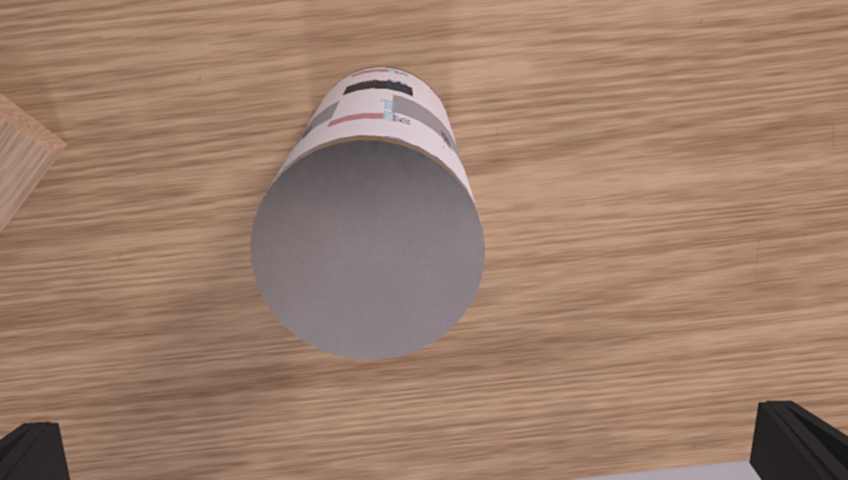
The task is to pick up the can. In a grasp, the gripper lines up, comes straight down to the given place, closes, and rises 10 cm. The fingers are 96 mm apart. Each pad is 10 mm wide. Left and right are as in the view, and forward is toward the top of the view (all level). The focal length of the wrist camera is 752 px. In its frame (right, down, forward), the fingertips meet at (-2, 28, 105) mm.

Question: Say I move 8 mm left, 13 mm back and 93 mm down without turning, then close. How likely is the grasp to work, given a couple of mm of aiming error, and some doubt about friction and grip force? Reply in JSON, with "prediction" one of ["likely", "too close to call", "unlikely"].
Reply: {"prediction": "too close to call"}
